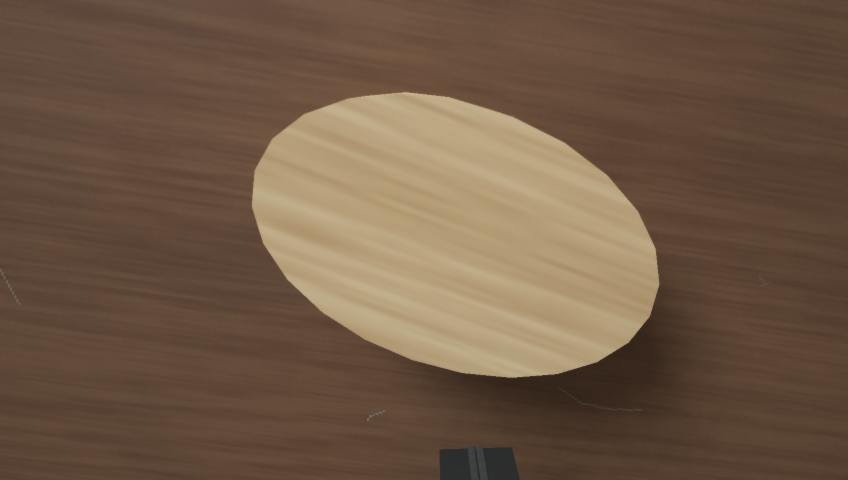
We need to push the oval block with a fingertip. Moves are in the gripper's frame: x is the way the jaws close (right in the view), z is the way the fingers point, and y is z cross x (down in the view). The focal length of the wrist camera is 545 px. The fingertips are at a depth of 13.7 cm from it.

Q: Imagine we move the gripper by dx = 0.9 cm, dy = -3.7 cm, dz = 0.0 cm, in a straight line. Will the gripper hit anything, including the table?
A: Yes
